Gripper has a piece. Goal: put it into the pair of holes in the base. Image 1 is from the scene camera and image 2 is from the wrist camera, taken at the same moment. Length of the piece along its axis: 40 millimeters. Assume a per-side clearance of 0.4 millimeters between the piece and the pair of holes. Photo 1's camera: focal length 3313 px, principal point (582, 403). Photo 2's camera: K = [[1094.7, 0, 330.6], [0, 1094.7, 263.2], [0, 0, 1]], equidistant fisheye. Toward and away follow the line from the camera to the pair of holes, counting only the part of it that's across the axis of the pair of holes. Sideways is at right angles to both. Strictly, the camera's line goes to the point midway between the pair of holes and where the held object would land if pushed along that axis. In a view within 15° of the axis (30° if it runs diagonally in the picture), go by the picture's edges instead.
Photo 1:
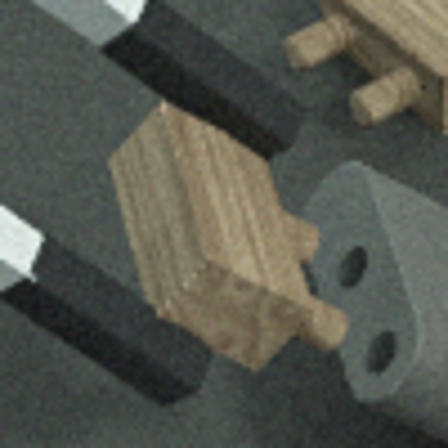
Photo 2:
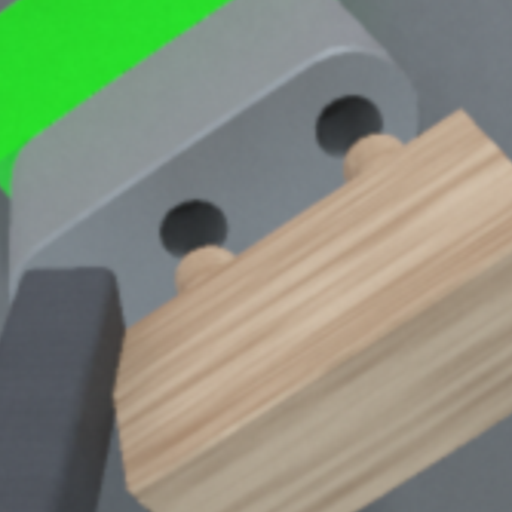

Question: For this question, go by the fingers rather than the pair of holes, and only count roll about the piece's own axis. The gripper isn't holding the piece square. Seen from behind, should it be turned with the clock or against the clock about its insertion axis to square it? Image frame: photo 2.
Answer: It should be turned with the clock.
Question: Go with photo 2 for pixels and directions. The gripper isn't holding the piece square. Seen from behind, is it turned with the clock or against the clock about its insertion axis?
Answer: It's turned against the clock.
